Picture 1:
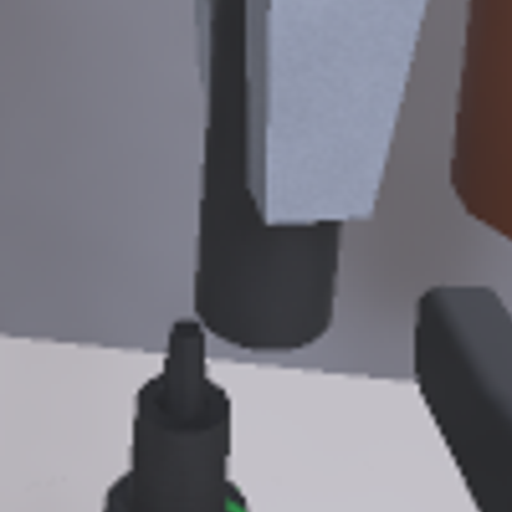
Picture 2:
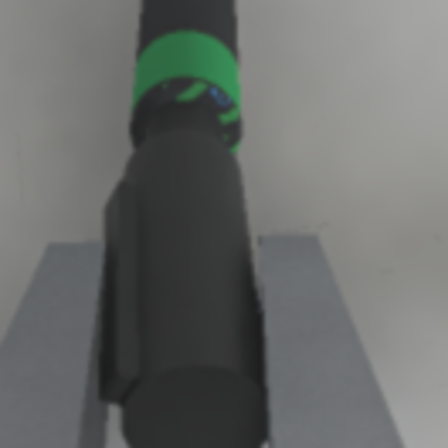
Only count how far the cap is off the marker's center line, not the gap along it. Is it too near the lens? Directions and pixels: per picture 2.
Yes
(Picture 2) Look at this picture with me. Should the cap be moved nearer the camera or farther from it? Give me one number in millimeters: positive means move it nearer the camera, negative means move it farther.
-9.0 mm
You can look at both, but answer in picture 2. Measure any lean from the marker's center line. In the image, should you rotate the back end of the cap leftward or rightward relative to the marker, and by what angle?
Leftward, 3°
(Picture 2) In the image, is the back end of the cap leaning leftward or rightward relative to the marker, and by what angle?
Rightward, 3°
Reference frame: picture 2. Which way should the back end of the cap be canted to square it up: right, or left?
It should be canted left.
